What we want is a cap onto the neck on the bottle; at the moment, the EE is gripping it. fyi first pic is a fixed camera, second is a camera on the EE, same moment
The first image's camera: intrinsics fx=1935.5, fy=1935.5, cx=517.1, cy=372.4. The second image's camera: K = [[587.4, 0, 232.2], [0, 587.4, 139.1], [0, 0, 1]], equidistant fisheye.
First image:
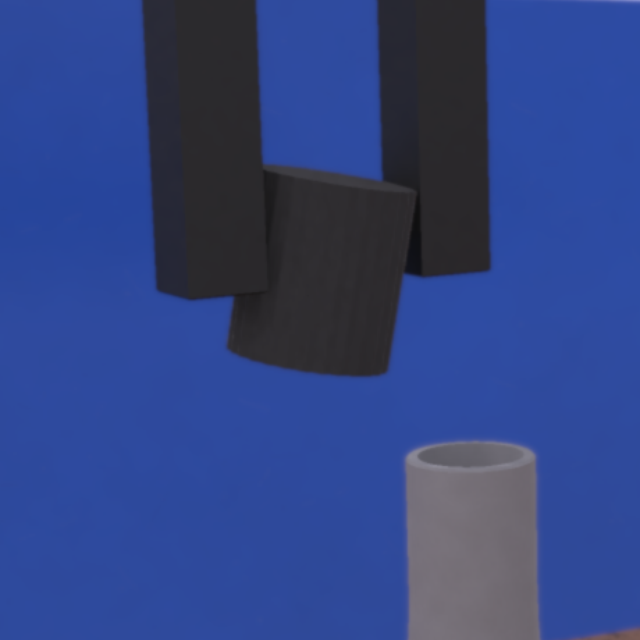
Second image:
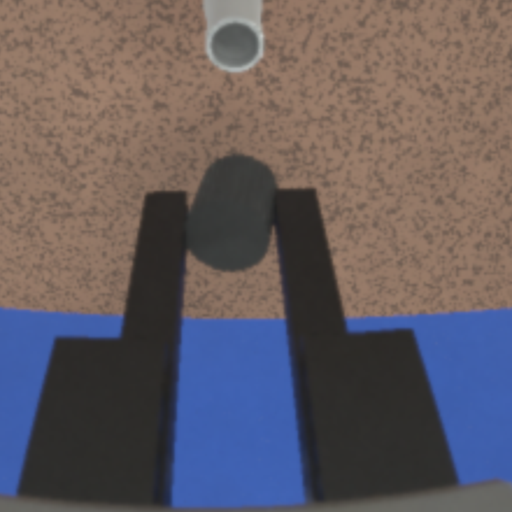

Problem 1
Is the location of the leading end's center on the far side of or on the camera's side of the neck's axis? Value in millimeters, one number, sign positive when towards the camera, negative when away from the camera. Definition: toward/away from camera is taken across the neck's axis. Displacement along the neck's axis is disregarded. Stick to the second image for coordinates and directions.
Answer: -39
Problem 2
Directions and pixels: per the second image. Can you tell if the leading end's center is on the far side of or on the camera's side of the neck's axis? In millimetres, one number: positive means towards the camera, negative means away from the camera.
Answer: -39
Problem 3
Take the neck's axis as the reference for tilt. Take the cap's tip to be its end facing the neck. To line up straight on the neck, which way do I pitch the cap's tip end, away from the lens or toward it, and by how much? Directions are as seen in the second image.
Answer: Toward the lens, 5°
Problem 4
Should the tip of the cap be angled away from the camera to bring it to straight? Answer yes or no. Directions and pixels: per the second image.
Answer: no
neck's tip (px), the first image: (470, 454)
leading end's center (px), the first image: (307, 358)
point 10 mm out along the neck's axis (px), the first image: (469, 368)
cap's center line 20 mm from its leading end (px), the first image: (330, 207)
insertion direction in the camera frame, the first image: [0.01, 0.98, 0.18]
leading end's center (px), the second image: (239, 188)
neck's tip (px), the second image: (235, 45)
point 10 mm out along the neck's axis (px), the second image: (235, 60)
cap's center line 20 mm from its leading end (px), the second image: (228, 228)
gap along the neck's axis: 6 mm
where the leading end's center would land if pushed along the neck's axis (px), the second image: (239, 177)
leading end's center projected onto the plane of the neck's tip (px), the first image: (309, 401)
